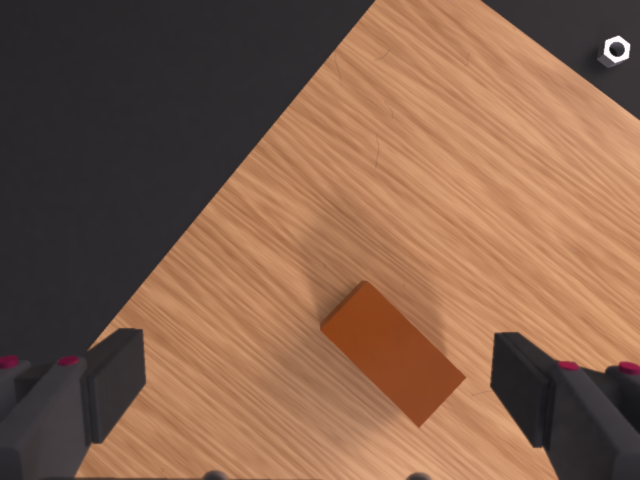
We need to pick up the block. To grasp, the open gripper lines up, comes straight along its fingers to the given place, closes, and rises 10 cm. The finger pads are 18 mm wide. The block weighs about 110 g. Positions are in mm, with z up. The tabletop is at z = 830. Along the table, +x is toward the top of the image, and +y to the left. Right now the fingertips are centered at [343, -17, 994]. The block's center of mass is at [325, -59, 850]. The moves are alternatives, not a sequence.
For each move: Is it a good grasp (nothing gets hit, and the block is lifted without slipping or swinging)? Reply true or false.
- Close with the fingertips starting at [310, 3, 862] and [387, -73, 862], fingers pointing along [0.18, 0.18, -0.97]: true
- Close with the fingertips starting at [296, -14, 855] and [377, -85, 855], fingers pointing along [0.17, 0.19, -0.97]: true
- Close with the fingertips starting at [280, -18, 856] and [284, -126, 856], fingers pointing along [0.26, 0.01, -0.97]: false
